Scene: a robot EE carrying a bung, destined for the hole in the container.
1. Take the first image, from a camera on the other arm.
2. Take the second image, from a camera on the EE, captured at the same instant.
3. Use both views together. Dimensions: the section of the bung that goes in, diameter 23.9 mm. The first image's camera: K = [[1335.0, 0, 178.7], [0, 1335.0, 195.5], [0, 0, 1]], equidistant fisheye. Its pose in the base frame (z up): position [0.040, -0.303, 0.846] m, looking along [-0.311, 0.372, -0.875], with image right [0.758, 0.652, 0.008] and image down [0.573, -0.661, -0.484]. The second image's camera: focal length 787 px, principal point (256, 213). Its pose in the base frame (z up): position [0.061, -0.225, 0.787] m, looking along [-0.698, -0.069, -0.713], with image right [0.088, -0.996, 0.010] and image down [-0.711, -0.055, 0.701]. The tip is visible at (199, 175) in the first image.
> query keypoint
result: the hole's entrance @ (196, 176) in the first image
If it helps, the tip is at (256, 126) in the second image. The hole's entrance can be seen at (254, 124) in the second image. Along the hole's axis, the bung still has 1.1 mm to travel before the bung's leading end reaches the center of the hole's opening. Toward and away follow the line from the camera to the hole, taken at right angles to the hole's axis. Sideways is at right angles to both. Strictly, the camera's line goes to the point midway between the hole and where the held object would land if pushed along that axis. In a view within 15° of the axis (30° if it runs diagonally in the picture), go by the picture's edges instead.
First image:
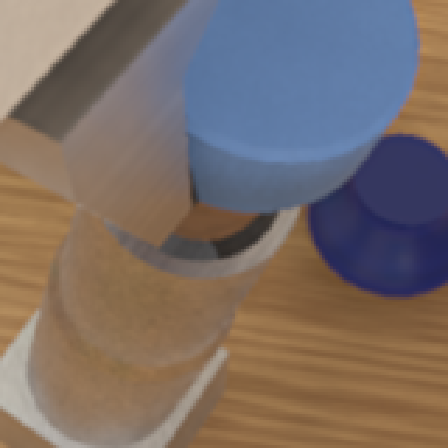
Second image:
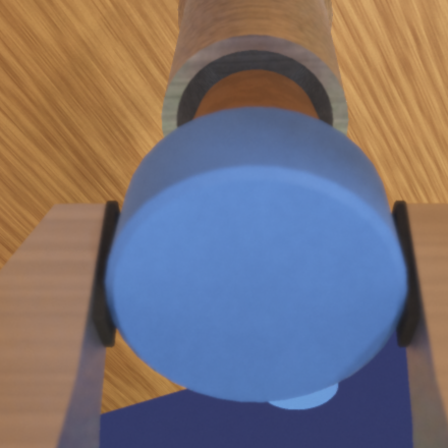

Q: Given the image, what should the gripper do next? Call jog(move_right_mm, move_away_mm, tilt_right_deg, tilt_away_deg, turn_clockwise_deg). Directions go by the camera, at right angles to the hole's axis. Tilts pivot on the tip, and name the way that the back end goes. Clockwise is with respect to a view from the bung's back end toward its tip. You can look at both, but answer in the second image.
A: jog(-0.2, 0.3, 0, 0, 0)
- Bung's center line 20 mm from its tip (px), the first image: (229, 109)
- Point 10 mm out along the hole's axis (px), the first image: (211, 145)
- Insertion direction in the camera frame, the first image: [-0.17, 0.38, 0.91]
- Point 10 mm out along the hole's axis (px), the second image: (254, 155)
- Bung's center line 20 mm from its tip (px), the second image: (256, 193)
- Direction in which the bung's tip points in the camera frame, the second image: [0.00, -0.55, 0.84]
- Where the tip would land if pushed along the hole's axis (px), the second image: (256, 122)
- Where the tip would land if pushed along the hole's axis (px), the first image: (197, 178)
